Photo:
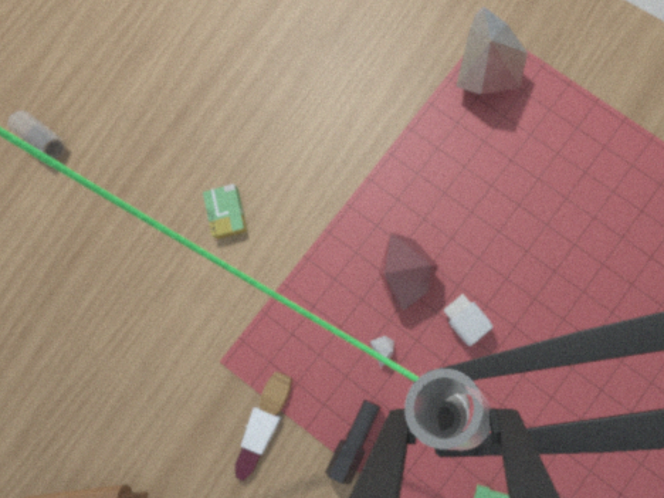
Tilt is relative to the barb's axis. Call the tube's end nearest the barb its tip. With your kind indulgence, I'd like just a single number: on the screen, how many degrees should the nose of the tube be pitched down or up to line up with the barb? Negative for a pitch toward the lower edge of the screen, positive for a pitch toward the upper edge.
+7.6°

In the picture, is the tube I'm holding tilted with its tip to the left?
No

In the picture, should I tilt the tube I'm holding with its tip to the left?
Yes

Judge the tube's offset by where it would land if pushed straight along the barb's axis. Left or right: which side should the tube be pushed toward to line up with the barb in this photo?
left

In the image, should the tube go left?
Yes
